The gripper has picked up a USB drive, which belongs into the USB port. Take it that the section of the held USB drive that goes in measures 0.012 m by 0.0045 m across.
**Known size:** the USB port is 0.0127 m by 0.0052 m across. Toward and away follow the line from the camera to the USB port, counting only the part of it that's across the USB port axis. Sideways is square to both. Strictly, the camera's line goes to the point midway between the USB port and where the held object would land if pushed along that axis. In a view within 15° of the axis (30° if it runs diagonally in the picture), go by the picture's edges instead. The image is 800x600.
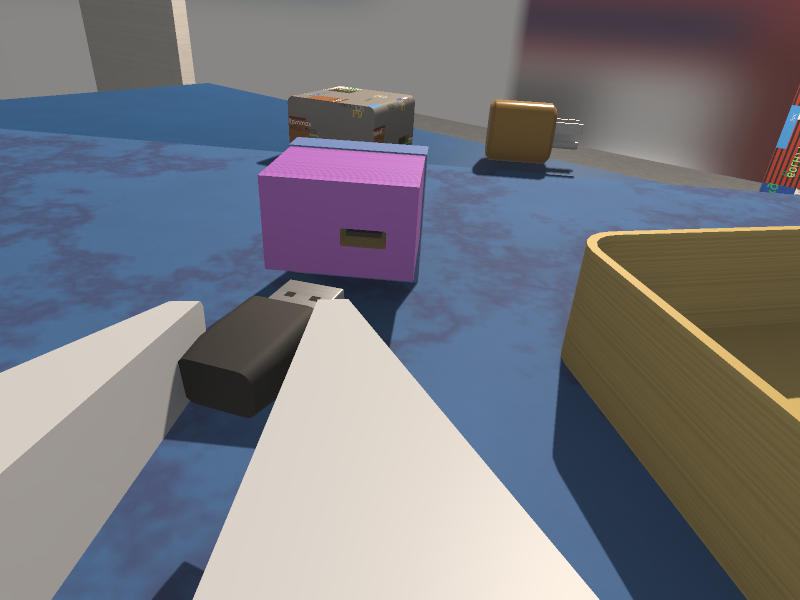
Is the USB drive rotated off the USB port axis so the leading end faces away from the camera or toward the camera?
Toward
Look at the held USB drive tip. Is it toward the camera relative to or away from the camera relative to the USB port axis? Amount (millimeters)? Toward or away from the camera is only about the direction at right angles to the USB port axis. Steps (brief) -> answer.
Leading end at (317, 293), USB port at (362, 238)
Gap along the axis ≈ 42.6 mm
Pushed straight in, it lands at (352, 219)
Its miss has a component of 14.2 px toward the camera
Scale that way ≈ 3.41 px/mm
Offset = 14.2 / 3.41 = 4.2 mm
So: Toward, 4.2 mm
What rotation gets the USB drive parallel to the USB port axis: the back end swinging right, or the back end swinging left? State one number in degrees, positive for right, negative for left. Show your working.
Leading end at (317, 293)
30 mm back along its center line: (225, 379)
If it were straight, that would be at (273, 386)
The difference has a component of 48.4 px left
At about 6.66 px/mm, that's 48.4 / 6.66 = 7.3 mm
Its back end leans asin(7.3 / 30) = 14° that way, so its leading end points right
So: 14
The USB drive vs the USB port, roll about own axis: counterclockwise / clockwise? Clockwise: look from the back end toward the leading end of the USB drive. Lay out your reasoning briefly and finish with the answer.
Across its leading end, its midline runs from (291, 288) to (344, 298)
Matched to the USB port, that would run from (291, 287) to (344, 300)
So it's rolled about 3° counterclockwise
So: Counterclockwise
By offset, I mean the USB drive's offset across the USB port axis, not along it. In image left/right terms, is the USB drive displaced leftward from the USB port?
Yes
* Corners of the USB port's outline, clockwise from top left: (339, 228), (386, 231), (385, 249), (339, 245)
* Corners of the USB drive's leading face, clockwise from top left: (290, 278), (344, 288), (345, 308), (292, 298)
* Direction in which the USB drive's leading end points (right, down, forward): [0.35, -0.45, 0.82]
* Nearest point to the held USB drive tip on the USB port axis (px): (331, 318)
